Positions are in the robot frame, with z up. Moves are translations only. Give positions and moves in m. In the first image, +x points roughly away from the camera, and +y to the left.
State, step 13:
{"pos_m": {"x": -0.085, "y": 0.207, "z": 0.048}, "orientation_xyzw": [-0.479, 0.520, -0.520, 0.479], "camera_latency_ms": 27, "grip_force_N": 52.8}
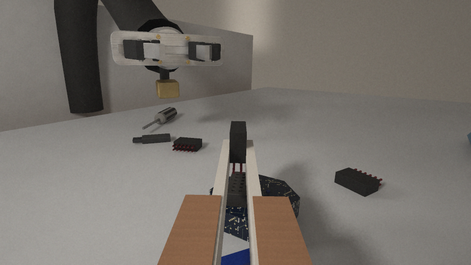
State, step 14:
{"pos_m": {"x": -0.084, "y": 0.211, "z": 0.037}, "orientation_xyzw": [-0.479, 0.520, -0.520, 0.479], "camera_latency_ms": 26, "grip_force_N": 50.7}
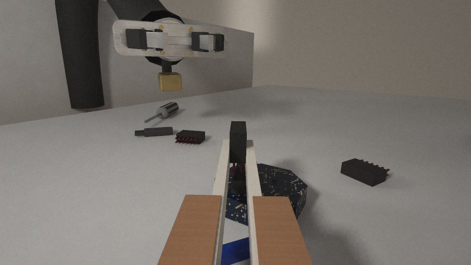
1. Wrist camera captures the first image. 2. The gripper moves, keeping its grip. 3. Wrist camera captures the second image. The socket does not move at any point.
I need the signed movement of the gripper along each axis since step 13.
{"x": 0.001, "y": 0.004, "z": -0.011}
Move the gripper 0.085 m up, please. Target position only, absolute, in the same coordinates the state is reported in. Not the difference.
{"x": -0.084, "y": 0.211, "z": 0.122}
